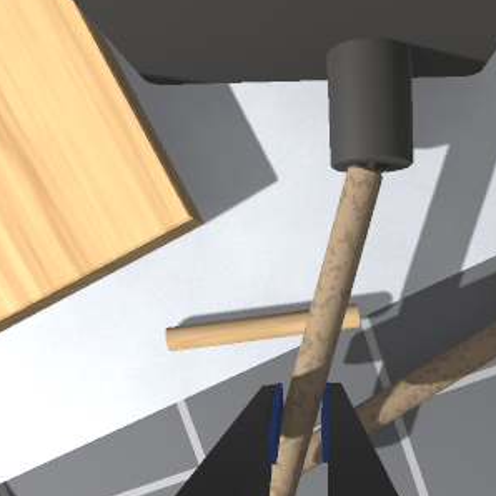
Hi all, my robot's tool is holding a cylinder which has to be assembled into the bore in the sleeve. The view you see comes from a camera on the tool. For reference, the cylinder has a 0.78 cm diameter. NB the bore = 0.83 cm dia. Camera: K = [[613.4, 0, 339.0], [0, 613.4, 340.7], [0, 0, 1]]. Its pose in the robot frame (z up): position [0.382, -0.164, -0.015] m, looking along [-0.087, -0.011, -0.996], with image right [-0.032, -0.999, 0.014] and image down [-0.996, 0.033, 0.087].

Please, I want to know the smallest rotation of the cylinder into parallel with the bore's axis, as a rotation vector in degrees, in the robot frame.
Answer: [0, 2, 17]
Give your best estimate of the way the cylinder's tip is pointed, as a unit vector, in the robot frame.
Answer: [0.96, -0.29, 0.03]
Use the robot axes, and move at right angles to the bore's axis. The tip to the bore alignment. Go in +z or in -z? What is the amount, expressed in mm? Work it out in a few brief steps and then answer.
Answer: Move right ≈ 1.2 mm, along [0.00, -1.00, 0.07]
Move away from the camera ≈ 2.2 mm, along [0.00, -0.07, -1.00]
z: 1.2 × 0.07 + 2.2 × -1.0 = -2.1 mm
=> -z, 2.1 mm
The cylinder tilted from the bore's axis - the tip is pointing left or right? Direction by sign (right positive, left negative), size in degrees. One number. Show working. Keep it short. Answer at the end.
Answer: Tip at [366, 169]
50 mm back along its center line: [306, 389]
If it were straight, that would be at [372, 398]
The difference has a component of 66.0 px left
At about 4.46 px/mm, that's 66.0 / 4.46 = 14.8 mm
Its back end leans asin(14.8 / 50) = 17° that way, so its tip points right
=> +17
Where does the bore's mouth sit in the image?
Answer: [371, 166]
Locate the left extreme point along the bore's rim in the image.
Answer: [353, 167]
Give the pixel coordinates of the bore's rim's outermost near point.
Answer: [371, 162]
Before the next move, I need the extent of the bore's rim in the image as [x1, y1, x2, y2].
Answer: [353, 162, 390, 169]
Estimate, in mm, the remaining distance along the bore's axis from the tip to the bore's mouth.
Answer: 1.1 mm
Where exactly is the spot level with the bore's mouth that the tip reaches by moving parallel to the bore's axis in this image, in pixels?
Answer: [366, 164]
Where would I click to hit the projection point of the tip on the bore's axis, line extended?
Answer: [372, 171]
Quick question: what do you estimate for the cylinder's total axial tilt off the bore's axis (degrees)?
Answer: 17°
